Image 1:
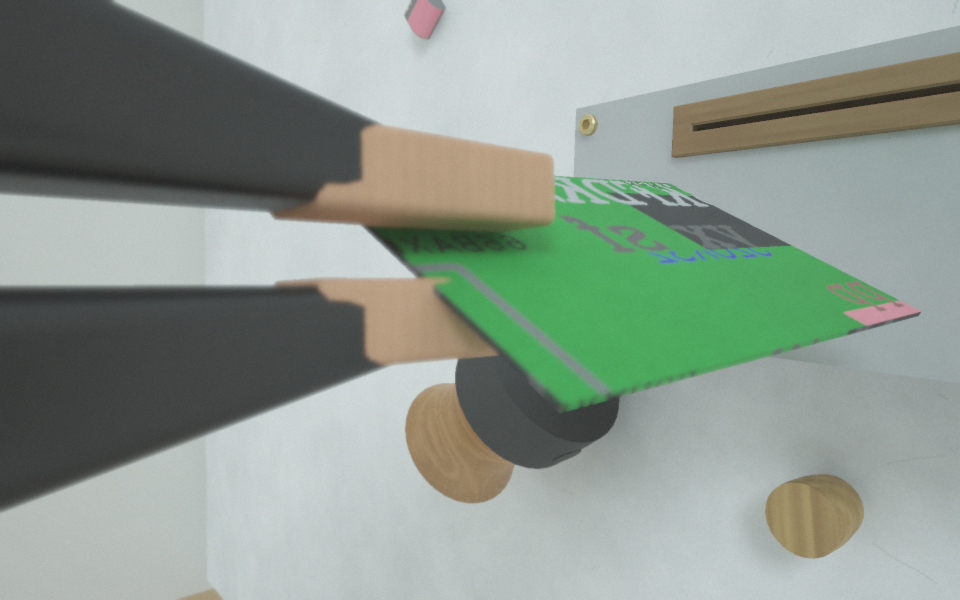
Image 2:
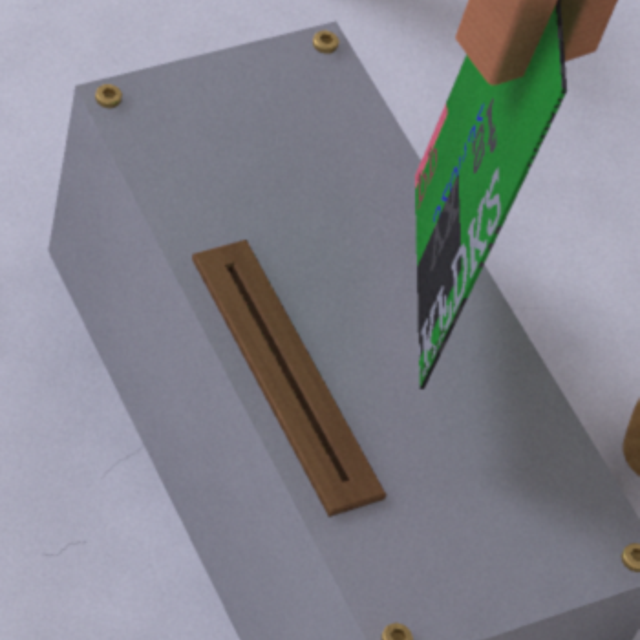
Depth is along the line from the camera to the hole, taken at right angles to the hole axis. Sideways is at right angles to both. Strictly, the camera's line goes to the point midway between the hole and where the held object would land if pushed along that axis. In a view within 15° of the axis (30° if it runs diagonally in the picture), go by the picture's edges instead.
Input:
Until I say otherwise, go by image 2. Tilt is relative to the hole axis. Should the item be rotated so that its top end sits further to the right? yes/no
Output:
no
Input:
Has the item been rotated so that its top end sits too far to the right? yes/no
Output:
yes
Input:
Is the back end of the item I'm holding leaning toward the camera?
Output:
No.
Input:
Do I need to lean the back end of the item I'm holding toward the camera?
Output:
Yes.
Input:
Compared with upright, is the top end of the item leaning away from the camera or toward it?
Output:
away
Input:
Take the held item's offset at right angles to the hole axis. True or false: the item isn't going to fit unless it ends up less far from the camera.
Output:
True
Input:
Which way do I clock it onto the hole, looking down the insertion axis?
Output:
Counterclockwise
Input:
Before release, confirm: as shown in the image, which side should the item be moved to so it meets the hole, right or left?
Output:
Left
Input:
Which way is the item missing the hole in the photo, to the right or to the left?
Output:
It's missing it to the right.
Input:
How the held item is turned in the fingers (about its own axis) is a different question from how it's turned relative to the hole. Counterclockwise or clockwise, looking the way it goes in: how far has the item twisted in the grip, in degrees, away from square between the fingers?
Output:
clockwise, 31 degrees
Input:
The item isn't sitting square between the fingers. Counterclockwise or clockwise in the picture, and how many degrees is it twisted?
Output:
Clockwise, 31°
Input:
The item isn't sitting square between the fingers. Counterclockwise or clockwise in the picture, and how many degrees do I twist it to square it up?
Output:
Counterclockwise, 31°
